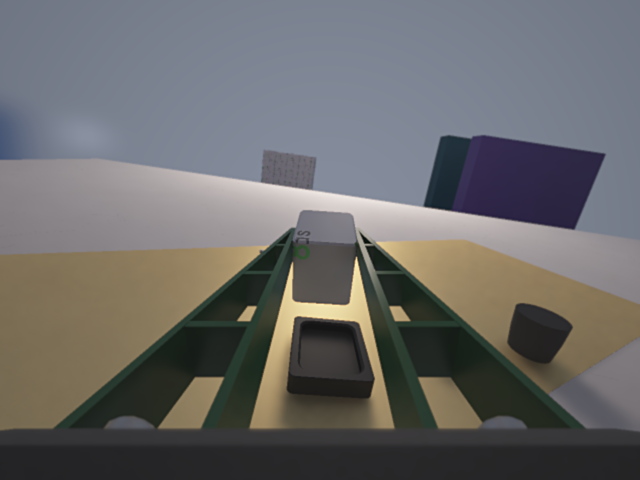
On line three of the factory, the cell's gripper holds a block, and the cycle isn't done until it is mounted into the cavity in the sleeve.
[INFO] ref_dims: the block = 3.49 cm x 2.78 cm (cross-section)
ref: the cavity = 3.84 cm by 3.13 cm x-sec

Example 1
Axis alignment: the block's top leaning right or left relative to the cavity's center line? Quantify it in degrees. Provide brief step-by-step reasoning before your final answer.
Lower end at (322, 282)
30 mm back along its center line: (325, 231)
If it were straight, that would be at (330, 227)
The difference has a component of 3.6 px left
At about 2.06 px/mm, that's 3.6 / 2.06 = 1.7 mm
Its top leans asin(1.7 / 30) = 3° that way, so its lower end points right
Answer: 3 degrees left
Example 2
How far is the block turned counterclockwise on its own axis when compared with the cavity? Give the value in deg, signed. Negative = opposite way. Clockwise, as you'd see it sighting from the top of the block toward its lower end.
-3
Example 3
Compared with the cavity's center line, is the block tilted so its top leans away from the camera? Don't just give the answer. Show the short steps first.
If it were straight, the block would be seen about 64° from end-on
It's seen about 52° from end-on
Its top leans 64 - 52 = 12° towards the camera, so its lower end points away from the camera
Answer: no
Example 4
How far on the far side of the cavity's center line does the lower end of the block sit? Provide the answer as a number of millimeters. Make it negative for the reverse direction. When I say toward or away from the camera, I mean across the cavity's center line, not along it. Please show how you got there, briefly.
Lower end at (322, 282), cavity at (329, 344)
Gap along the axis ≈ 34.7 mm
Pushed straight in, it lands at (313, 338)
Its miss has a component of 3.0 px away from the camera
Scale that way ≈ 1.17 px/mm
Offset = 3.0 / 1.17 = 2.6 mm
Answer: 2.6
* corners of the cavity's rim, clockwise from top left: (302, 320), (352, 325), (363, 373), (299, 368)
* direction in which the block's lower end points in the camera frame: [-0.07, 0.88, 0.46]
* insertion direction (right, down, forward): [-0.14, 0.95, 0.28]
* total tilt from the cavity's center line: 12 degrees
